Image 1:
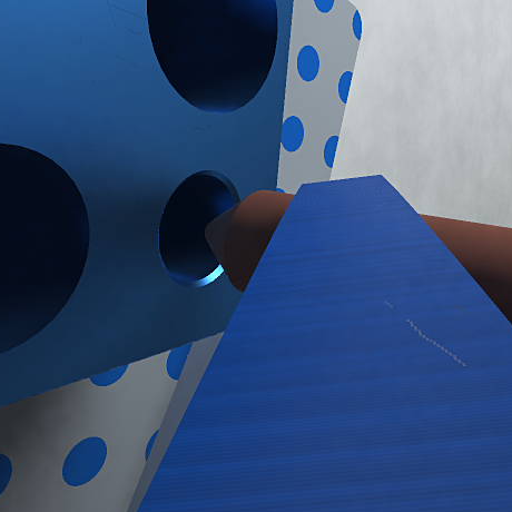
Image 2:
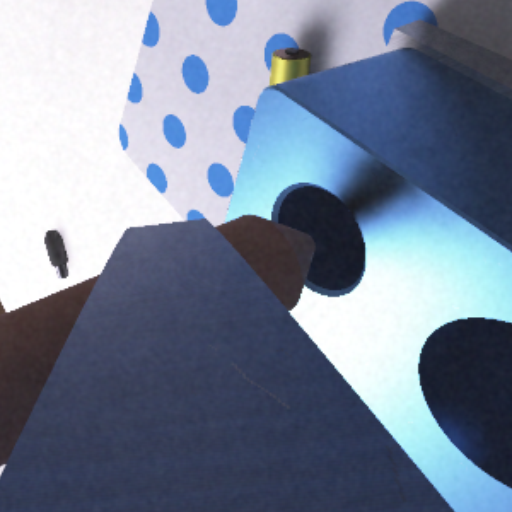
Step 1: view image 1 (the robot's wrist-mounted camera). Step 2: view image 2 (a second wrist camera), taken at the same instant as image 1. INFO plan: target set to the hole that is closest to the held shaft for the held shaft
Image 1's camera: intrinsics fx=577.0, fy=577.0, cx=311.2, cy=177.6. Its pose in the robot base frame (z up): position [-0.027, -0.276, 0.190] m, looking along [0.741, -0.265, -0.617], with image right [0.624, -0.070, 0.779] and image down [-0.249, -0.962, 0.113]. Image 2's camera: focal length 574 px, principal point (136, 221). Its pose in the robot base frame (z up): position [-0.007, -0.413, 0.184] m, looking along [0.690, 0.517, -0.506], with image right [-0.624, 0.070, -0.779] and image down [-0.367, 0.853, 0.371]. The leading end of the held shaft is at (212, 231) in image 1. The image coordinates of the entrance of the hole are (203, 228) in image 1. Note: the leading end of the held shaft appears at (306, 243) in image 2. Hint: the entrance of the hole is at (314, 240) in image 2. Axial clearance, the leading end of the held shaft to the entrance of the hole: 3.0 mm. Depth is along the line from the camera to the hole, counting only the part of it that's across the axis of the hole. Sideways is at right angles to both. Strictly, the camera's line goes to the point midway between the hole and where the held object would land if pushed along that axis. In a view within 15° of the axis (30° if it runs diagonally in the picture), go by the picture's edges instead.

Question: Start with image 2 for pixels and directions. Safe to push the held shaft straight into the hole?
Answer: Yes. It's lined up and straight, so push it straight in.

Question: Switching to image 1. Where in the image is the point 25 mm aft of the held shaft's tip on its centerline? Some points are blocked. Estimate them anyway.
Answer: (288, 248)

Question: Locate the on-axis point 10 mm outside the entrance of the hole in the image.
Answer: (232, 235)

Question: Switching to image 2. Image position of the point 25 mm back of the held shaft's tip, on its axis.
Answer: (233, 277)

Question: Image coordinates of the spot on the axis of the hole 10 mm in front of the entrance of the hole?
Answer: (287, 253)

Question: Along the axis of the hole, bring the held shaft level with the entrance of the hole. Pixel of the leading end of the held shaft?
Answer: (314, 239)

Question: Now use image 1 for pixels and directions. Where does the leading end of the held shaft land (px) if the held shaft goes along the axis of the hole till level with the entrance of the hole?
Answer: (204, 229)
